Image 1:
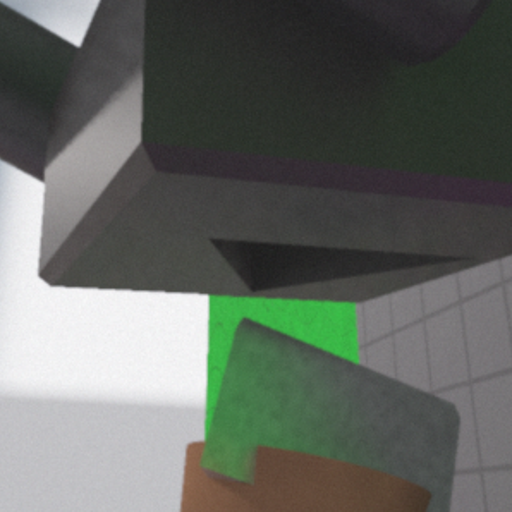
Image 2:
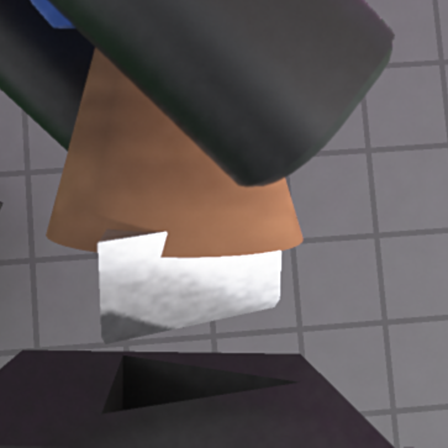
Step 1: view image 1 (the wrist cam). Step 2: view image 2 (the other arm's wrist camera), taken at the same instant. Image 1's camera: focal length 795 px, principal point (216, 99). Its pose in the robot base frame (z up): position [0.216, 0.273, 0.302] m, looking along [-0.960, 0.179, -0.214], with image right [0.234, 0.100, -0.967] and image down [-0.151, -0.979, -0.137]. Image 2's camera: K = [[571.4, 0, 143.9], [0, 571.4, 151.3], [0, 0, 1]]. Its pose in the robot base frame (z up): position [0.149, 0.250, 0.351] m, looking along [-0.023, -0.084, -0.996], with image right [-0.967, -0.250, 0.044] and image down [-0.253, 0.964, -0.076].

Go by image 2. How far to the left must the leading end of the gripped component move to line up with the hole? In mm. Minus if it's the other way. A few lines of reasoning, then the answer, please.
Leading end at (172, 303), hole at (175, 380)
Gap along the axis ≈ 10.2 mm
Pushed straight in, it lands at (172, 380)
Its miss has a component of 3.5 px to the left
Scale that way ≈ 7.43 px/mm
Offset = 3.5 / 7.43 = 0.5 mm
Answer: -0.5
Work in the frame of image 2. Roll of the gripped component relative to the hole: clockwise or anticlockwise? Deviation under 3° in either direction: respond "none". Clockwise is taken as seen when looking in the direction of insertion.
Clockwise
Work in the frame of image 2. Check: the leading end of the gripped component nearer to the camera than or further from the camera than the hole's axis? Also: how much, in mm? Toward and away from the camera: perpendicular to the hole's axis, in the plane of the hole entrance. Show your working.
Image 2: leading end at (172, 303), hole at (175, 380)
Image 1: leading end at (315, 366), hole at (311, 265)
Let g be the gap along the axis, d the offset away from image 2's camera, and s the offset to the right in image 2
s ≈ -0.5 mm
In image 2 it looks 9.8 mm out along the axis: 0.97 g + 0.25 d = 9.8
In image 1 it looks -0.2 mm across the axis (right is positive): 0.89 d - 0.45 s = -0.2
Solving: g = 10.2 mm, d = -0.5 mm
Answer: 0.5 mm nearer
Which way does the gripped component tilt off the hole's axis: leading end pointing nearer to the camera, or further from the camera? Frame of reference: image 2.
Further
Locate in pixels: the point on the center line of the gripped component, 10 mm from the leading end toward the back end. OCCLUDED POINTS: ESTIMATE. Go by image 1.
(292, 473)
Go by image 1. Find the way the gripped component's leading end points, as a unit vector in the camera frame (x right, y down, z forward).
[0.27, -0.83, 0.48]
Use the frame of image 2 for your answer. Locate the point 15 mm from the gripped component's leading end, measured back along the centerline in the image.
(170, 196)
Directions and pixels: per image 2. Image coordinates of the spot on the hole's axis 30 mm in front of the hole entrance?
(175, 159)
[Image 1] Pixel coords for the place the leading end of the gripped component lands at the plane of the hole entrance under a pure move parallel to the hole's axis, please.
(309, 264)
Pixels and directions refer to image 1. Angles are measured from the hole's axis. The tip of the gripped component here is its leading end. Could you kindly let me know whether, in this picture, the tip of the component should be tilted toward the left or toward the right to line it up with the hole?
The tip should be tilted toward the left.
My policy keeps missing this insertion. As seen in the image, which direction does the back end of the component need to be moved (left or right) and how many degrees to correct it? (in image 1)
Right, 15 degrees
